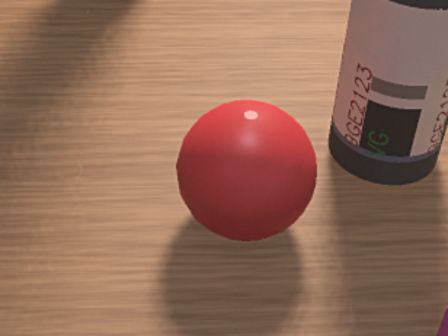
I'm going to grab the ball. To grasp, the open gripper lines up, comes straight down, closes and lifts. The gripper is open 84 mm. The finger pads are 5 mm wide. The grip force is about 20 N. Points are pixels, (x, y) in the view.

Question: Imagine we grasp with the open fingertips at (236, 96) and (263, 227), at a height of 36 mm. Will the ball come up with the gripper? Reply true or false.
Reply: true
